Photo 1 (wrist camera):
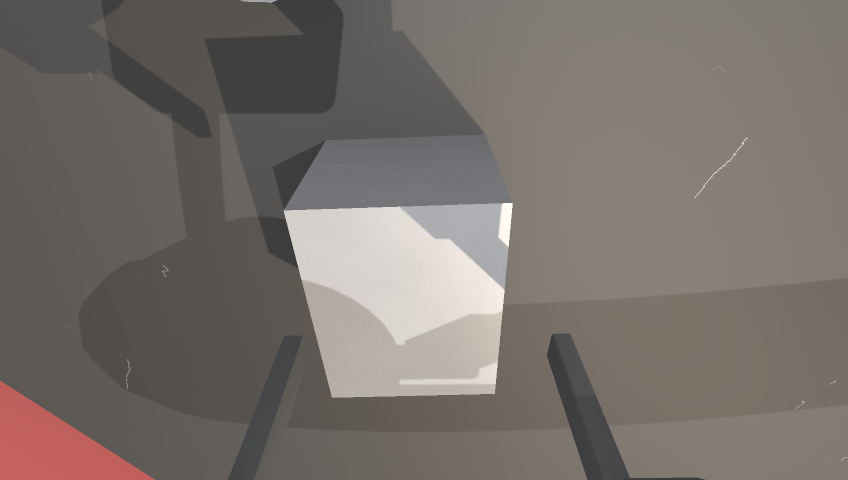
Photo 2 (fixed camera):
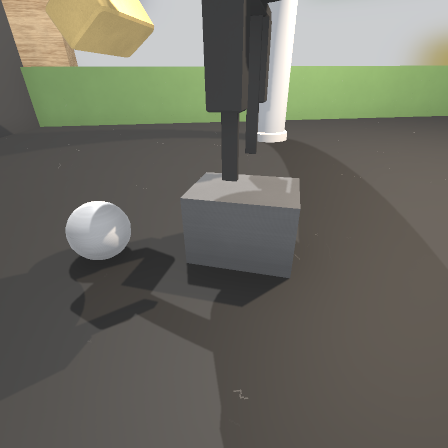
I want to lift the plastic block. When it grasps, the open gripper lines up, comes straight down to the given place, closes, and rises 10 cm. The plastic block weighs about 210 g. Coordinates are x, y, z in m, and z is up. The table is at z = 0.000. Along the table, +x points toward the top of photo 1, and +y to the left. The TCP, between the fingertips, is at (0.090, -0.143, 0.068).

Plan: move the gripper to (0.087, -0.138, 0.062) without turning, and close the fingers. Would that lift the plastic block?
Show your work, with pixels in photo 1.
Open fingertips: (291, 340) and (522, 338)
Their height above the table: 0.062 m
Way in: clear.
Between the pads: nothing. They close 0.010 m short of it.
Answer: No.
